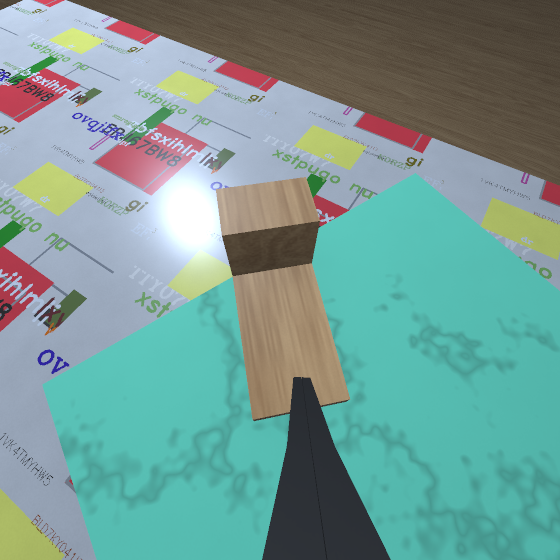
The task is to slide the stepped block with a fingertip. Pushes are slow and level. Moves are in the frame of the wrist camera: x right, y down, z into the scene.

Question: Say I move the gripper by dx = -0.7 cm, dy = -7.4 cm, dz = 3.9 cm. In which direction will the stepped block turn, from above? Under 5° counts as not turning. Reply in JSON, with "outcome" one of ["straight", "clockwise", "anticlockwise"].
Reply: {"outcome": "anticlockwise"}

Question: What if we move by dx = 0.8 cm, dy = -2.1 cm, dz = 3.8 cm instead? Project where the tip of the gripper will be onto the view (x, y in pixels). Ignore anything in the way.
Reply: [310, 321]

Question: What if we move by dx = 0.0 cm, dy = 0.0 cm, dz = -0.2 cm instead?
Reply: [301, 383]

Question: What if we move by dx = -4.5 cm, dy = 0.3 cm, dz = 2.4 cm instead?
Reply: [210, 371]

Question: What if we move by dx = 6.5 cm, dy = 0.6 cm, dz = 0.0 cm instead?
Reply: [452, 395]

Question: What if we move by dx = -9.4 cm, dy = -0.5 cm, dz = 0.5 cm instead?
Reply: [91, 366]

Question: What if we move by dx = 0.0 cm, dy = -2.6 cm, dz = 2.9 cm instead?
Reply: [297, 313]

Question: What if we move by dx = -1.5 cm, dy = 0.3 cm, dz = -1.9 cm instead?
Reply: [265, 408]

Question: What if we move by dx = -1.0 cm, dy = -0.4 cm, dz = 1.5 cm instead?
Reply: [279, 363]
